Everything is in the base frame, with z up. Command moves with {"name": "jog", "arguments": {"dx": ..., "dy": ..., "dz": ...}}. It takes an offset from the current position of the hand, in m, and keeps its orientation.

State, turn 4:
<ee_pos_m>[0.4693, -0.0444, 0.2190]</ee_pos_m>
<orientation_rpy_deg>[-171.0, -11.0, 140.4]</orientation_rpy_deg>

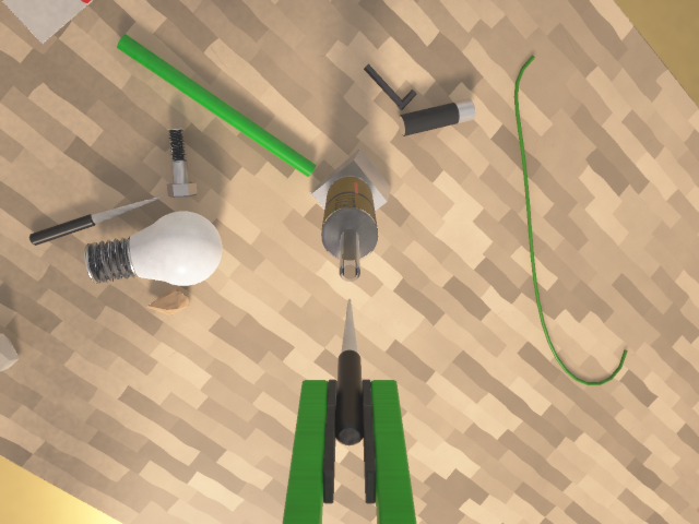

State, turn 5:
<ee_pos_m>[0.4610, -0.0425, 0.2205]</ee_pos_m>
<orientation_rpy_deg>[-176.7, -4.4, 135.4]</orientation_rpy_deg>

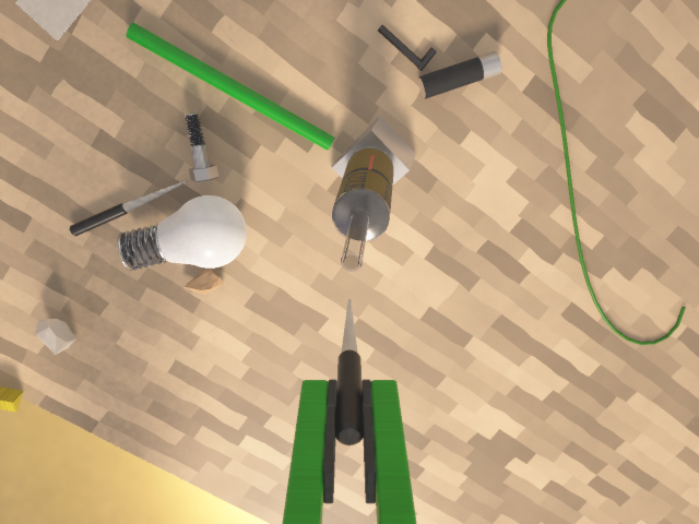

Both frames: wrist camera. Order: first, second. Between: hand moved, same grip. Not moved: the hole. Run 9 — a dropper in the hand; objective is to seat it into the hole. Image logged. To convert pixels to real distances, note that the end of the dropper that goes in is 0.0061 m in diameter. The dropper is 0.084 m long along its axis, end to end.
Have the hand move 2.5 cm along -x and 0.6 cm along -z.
{"name": "jog", "arguments": {"dx": -0.0250, "dy": 0.0000, "dz": -0.0060}}
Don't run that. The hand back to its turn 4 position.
{"name": "jog", "arguments": {"dx": 0.0083, "dy": -0.0019, "dz": -0.0015}}
